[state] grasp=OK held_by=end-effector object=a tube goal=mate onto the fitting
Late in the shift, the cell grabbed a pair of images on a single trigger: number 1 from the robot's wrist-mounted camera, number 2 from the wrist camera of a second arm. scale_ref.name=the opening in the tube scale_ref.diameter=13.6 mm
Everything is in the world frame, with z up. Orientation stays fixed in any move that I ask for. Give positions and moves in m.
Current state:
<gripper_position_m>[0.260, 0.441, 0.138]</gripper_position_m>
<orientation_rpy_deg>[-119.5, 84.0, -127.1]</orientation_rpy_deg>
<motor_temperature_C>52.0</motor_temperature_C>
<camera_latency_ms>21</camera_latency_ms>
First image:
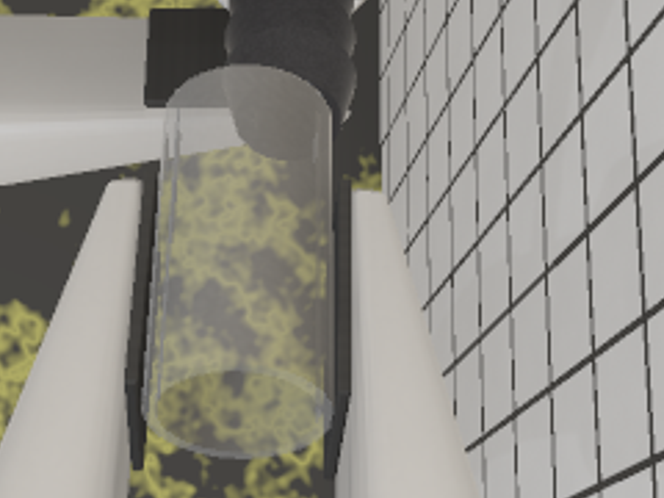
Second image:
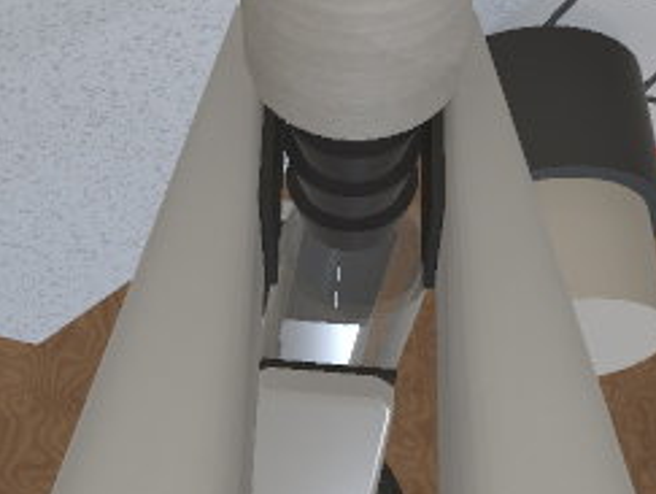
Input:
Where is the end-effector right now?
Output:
[0.260, 0.441, 0.138]
